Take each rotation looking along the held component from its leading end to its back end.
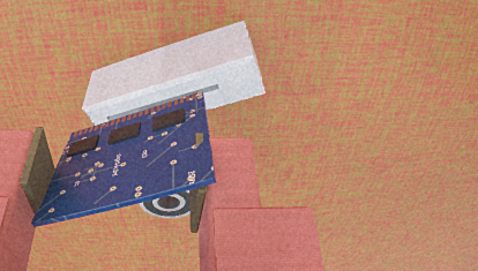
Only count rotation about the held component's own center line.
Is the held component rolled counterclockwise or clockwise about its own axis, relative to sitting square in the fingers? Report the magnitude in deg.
22 degrees clockwise
